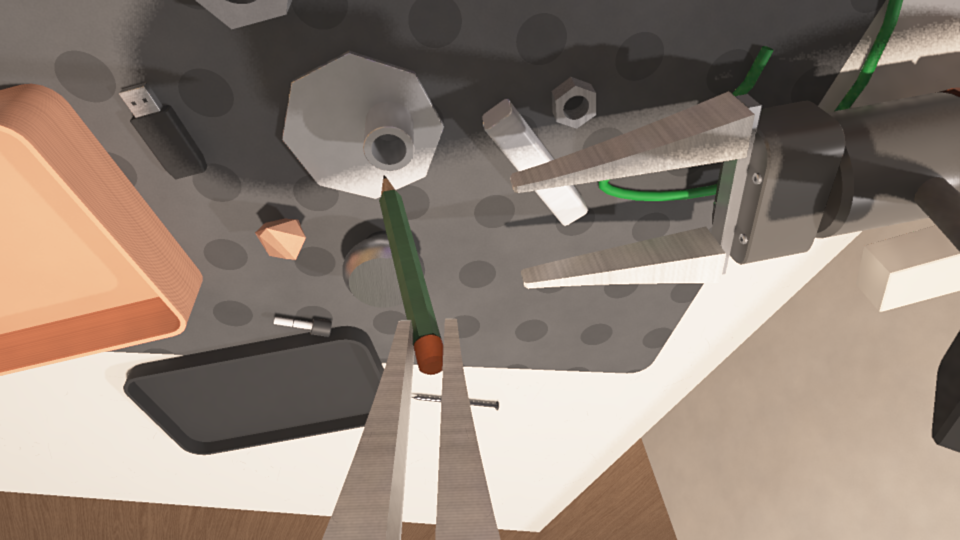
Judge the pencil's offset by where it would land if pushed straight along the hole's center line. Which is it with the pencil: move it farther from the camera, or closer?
Move it farther from the camera, 12 mm.

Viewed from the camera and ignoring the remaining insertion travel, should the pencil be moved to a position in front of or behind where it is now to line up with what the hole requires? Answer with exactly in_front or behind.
behind

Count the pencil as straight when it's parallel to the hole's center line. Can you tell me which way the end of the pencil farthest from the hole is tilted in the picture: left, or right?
Right

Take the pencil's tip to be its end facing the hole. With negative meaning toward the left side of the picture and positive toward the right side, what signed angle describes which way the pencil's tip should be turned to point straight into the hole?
+9°

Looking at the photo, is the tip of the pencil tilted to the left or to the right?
To the left.

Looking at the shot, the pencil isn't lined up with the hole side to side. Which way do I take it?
Right

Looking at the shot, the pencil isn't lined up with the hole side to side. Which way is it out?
Left

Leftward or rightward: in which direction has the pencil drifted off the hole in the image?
Leftward
